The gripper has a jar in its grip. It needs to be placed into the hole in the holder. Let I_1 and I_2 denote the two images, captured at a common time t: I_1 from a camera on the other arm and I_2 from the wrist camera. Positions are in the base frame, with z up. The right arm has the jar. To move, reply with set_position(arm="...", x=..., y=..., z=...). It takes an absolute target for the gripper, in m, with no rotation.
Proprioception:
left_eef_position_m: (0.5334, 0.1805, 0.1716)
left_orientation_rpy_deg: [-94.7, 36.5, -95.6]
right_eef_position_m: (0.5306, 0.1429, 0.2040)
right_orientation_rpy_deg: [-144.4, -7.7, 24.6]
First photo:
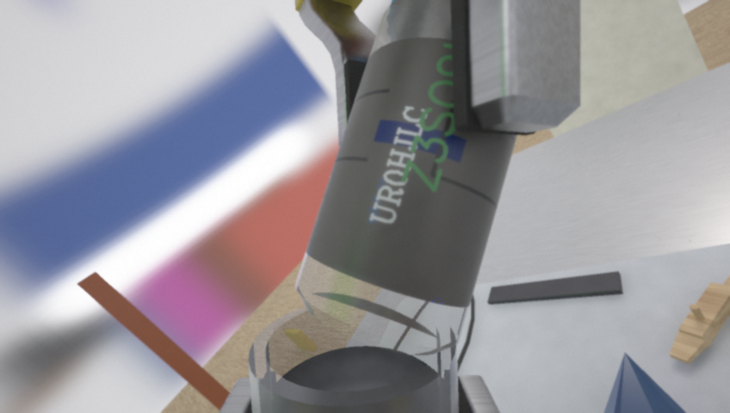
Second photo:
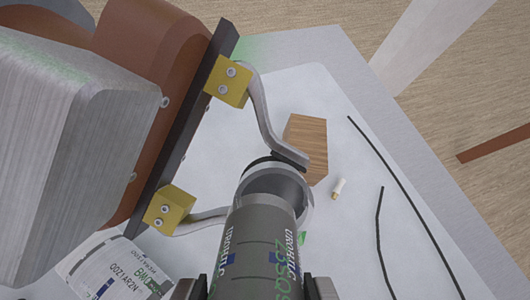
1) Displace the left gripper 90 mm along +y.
set_position(arm="left", x=0.5334, y=0.2705, z=0.1716)
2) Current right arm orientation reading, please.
[-144.4, -7.7, 24.6]
